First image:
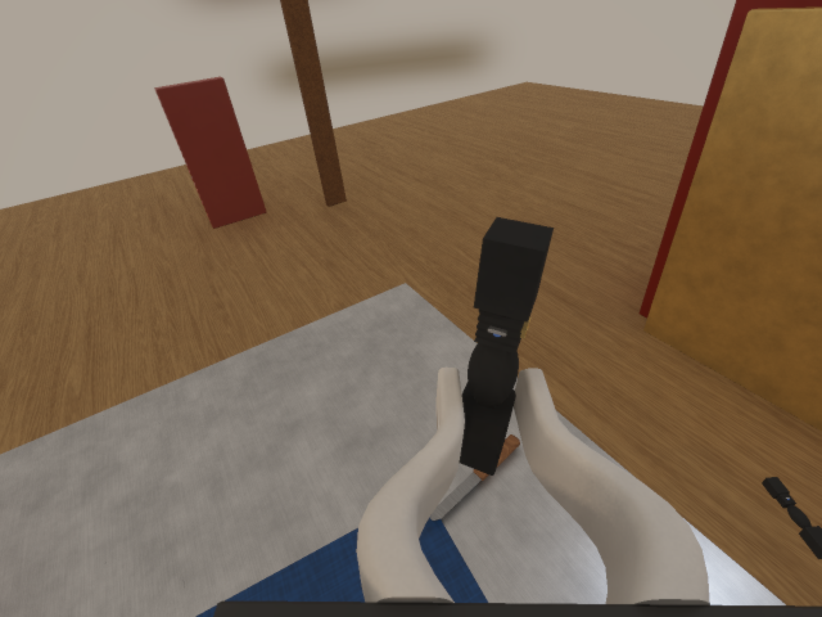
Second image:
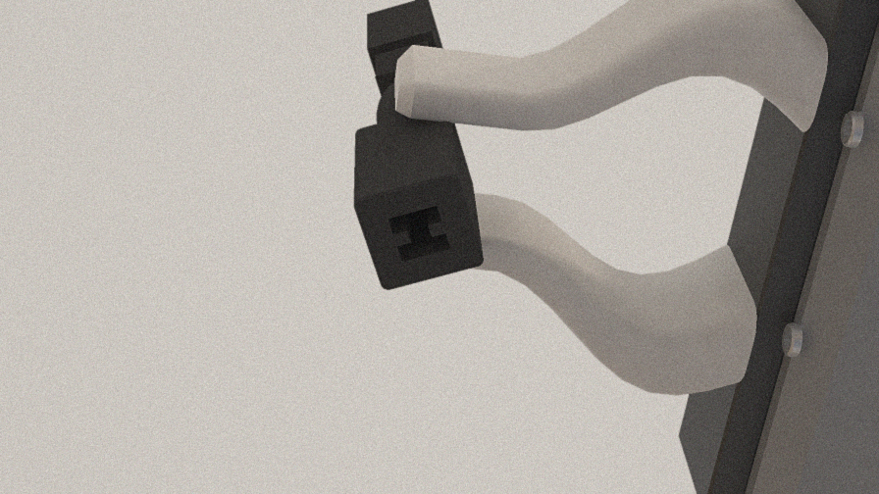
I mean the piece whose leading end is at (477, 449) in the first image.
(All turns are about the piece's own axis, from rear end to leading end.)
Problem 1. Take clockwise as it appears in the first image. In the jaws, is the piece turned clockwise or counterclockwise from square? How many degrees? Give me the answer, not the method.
Clockwise, 24°
